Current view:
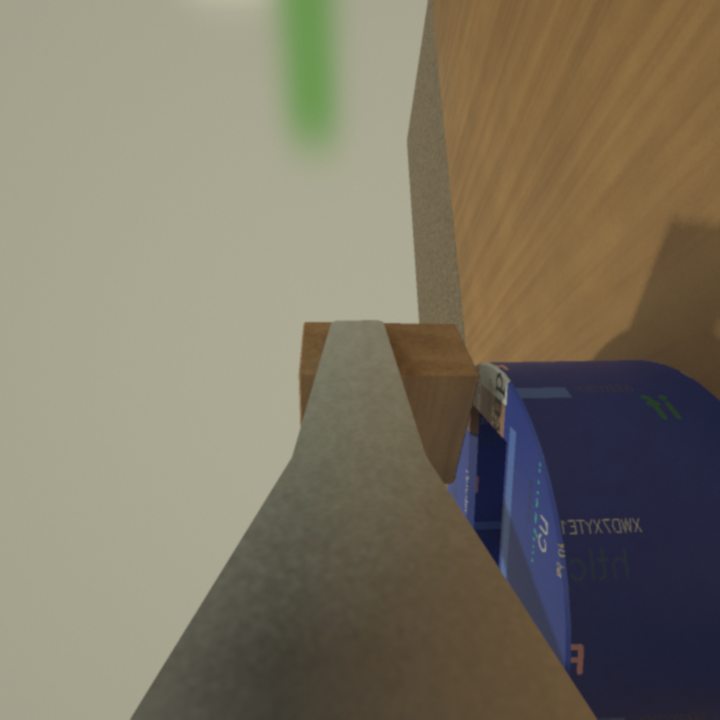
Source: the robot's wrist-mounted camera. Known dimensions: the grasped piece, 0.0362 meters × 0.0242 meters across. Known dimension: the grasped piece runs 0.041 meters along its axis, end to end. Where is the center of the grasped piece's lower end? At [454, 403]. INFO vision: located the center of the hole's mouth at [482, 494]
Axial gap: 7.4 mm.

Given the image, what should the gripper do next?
Swing the grasped piece's tail end 3.1 degrees further from the camera, pivoting on its leading end. Turn it 21.7 degrees anticlockwise, as seen from its tail end. Shift the grasped piece 24.4 mm toward the bottom of the picture and 5.1 mm further from the camera. Then slide it straight in.
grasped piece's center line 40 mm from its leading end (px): [307, 403]
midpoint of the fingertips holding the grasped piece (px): [358, 388]
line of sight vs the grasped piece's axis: 73.8 degrees
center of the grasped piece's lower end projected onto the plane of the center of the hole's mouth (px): [481, 403]
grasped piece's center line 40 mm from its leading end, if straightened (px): [307, 406]
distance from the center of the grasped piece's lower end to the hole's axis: 24.9 mm
